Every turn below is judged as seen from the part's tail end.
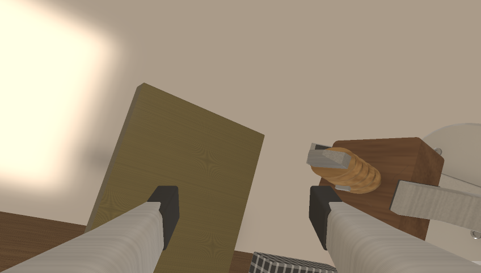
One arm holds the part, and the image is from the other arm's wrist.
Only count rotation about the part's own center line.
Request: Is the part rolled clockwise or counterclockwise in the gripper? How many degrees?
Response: clockwise, 17°
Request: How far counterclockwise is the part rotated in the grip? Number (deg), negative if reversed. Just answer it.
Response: -17
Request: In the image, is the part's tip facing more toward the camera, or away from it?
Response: toward
